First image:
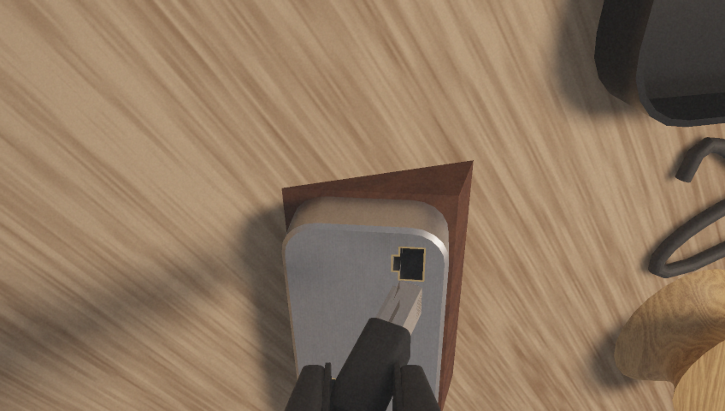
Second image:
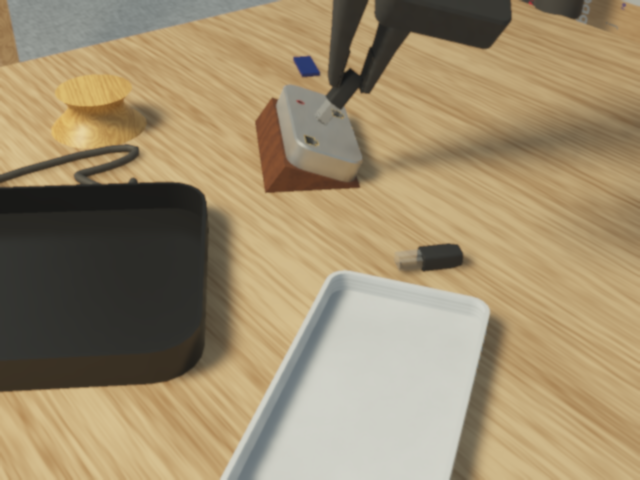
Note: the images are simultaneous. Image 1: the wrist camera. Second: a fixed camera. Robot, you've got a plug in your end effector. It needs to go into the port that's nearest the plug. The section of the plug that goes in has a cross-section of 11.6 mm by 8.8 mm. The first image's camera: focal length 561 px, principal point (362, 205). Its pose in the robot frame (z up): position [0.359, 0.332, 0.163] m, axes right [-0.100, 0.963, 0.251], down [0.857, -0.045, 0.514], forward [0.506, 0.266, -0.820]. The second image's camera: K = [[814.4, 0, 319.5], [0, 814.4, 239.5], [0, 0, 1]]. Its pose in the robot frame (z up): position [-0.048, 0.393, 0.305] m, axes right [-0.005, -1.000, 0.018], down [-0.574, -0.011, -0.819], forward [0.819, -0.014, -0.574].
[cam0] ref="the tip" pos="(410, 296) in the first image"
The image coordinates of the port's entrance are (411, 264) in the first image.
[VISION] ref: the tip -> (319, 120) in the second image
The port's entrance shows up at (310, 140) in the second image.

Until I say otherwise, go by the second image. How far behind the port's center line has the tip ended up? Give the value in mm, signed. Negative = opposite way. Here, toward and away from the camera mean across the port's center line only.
-3
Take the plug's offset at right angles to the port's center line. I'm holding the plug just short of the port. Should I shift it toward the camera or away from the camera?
I should shift it away from the camera.
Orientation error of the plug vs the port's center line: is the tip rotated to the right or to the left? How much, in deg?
Left, 15 deg
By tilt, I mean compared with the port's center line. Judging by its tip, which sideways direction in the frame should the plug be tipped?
Right
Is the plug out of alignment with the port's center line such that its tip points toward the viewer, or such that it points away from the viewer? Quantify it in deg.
Toward, 14 deg
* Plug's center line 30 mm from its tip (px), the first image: (366, 383)
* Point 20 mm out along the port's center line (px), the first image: (408, 308)
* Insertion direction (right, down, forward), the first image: [0.12, -0.53, 0.84]
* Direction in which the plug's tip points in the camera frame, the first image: [0.42, -0.61, 0.67]
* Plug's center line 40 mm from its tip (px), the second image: (355, 74)
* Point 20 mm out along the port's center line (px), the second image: (320, 116)
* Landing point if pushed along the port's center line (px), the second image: (309, 142)
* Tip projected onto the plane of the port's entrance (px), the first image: (413, 258)
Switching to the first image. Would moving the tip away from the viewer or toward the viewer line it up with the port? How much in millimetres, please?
Away, 2 mm
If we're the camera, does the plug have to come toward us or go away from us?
away from us
